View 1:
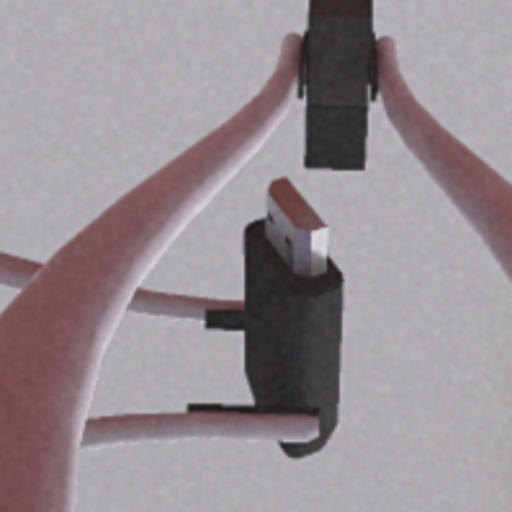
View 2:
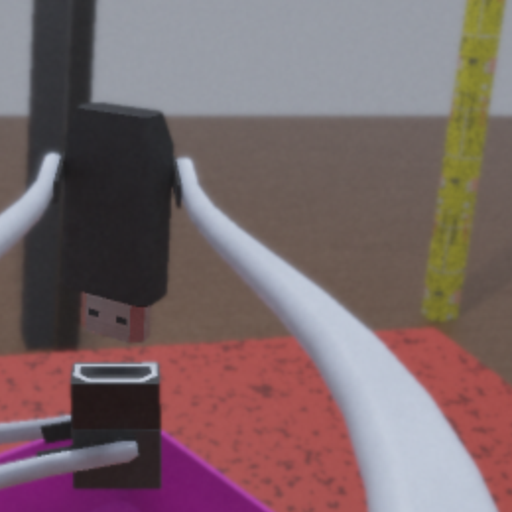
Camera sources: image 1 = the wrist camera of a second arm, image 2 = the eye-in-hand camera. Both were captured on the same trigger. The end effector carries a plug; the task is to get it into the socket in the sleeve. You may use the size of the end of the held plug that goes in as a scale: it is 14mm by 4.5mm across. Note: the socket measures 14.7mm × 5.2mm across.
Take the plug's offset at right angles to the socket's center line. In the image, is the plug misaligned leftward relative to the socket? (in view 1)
Yes

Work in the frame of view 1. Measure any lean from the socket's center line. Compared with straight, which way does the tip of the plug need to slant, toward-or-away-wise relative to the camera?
Away from the camera
